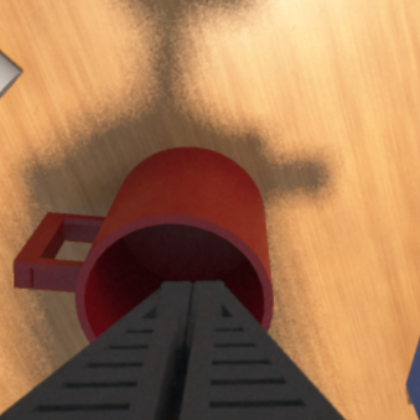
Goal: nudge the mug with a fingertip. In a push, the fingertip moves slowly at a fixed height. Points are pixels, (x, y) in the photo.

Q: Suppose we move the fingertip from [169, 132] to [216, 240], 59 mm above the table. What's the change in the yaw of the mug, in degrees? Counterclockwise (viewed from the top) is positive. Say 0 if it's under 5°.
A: -23

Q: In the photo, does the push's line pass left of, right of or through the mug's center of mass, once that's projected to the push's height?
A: Right of it

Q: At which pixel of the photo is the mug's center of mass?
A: [171, 249]
